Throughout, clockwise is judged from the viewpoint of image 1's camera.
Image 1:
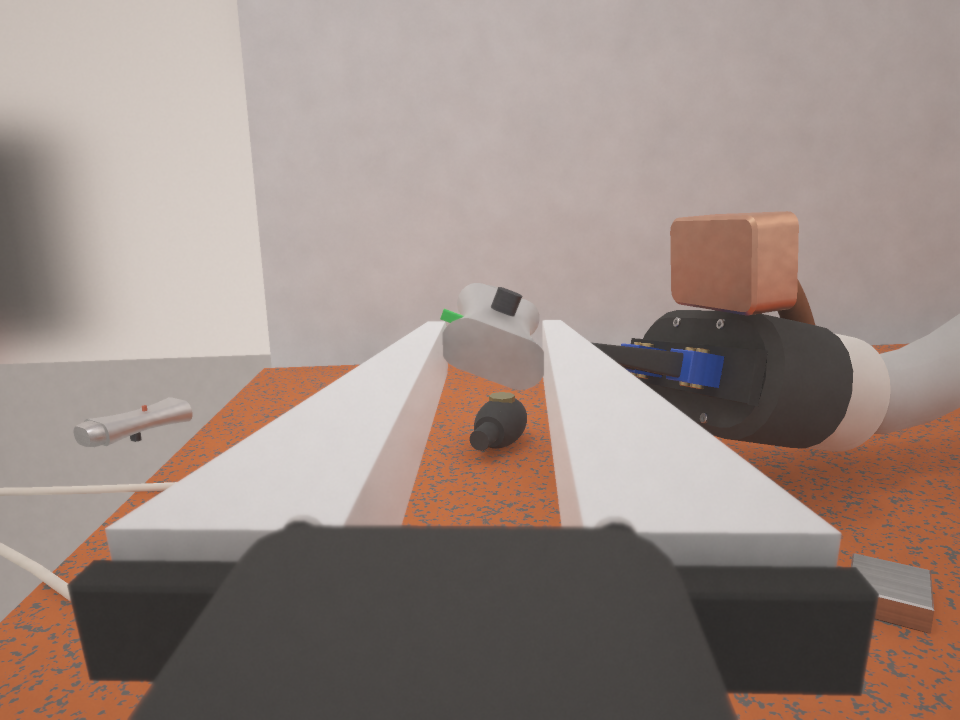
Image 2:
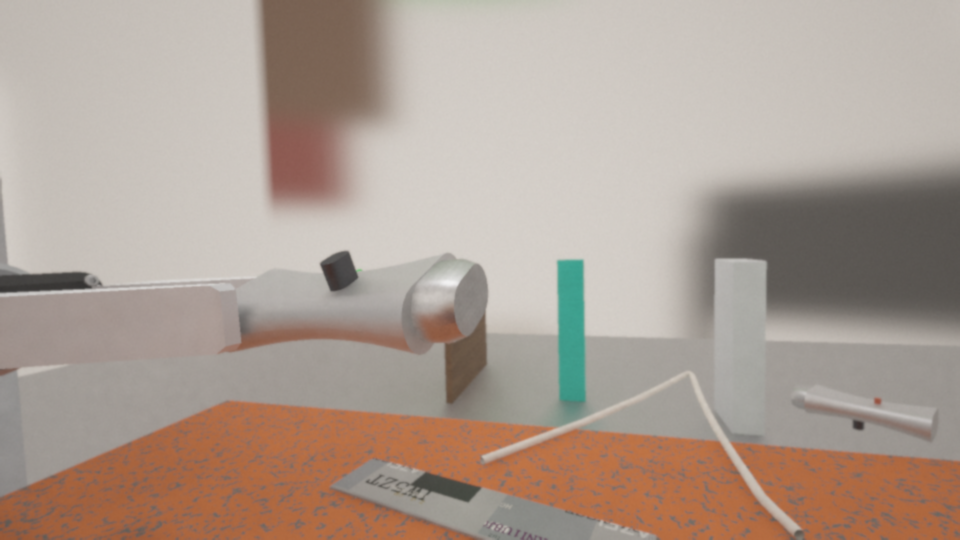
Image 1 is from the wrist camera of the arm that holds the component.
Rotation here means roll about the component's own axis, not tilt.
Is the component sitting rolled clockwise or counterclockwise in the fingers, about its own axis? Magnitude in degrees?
22° clockwise
